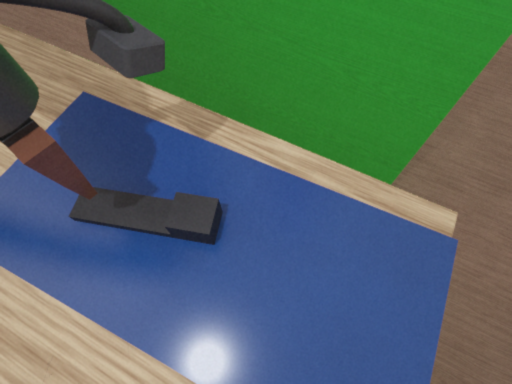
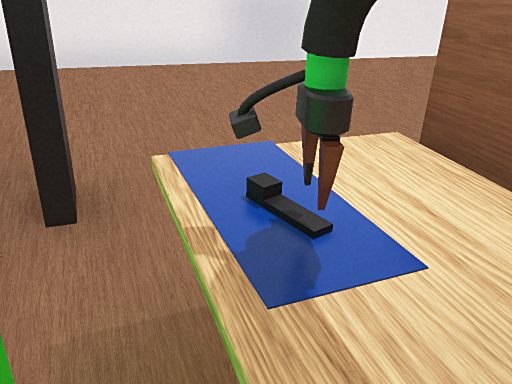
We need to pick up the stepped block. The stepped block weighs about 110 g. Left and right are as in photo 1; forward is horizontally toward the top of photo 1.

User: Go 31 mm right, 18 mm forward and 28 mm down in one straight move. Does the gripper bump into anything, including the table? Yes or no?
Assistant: No
